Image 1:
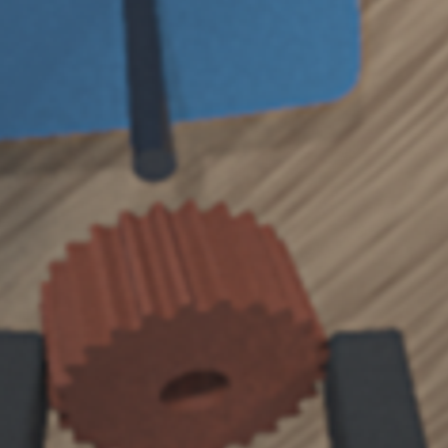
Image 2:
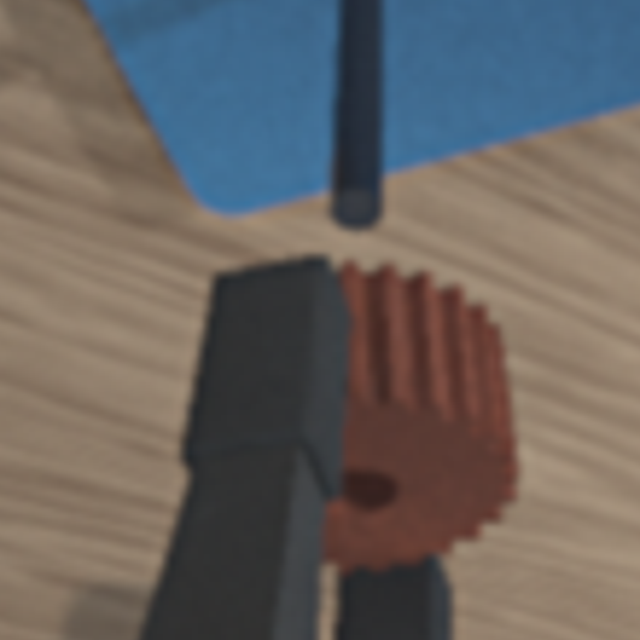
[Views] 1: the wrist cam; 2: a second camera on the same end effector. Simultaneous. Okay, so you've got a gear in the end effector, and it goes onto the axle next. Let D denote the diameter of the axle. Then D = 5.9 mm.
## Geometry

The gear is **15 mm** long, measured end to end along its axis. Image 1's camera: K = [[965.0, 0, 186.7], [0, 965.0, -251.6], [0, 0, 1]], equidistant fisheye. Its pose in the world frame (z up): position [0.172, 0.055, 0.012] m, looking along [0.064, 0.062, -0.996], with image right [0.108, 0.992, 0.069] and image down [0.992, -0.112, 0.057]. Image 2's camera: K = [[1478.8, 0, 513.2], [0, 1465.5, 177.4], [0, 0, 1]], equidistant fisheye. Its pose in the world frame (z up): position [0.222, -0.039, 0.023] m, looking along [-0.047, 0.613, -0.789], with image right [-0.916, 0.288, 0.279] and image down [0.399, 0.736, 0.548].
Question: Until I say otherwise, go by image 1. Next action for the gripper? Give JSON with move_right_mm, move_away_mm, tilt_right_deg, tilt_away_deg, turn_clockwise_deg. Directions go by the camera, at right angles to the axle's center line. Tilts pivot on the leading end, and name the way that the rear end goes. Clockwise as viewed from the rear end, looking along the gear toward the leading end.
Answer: {"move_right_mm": 0.0, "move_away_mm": -0.1, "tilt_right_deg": -7, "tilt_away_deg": 0, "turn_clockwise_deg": 0}
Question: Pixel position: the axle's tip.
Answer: [154, 166]
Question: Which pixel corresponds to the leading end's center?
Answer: [167, 291]
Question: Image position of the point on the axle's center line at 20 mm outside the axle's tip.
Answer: [165, 278]
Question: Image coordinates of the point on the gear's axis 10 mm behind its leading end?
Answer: [185, 358]
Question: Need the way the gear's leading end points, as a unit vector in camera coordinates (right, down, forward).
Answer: [-0.20, -0.26, 0.94]
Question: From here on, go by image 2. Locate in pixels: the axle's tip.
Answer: [356, 210]
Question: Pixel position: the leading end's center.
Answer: [352, 361]
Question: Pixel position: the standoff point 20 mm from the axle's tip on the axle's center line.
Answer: [354, 346]
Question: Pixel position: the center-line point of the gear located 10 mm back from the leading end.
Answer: [356, 449]
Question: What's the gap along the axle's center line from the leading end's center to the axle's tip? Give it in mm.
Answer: 22 mm
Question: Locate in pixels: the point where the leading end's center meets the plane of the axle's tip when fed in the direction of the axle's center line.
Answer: [355, 211]
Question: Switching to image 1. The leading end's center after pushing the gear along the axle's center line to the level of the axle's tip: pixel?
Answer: [154, 167]
